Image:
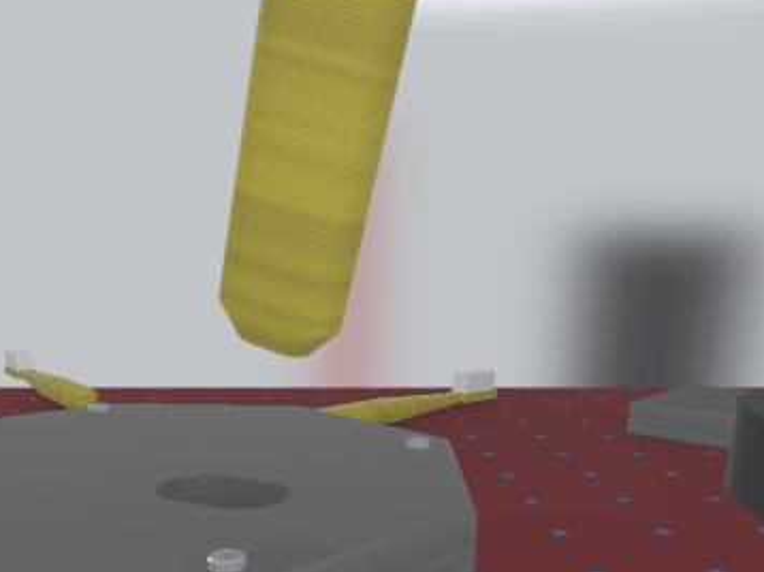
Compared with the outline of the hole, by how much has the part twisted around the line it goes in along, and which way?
Anticlockwise, 5.2°.

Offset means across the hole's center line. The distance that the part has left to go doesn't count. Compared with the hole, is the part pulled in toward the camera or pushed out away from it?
Pulled in

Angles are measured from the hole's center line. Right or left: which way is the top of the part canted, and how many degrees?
Right, 10.2 degrees

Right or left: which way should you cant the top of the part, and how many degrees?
Left, 10.2 degrees

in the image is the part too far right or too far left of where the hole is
too far right

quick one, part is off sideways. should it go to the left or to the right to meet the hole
to the left

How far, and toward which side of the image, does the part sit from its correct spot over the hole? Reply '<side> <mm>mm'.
right 7.1mm

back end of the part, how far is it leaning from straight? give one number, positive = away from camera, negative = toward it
-15.8°

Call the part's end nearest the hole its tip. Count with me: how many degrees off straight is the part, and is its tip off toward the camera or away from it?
15.8 degrees, away from the camera.

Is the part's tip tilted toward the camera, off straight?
No.
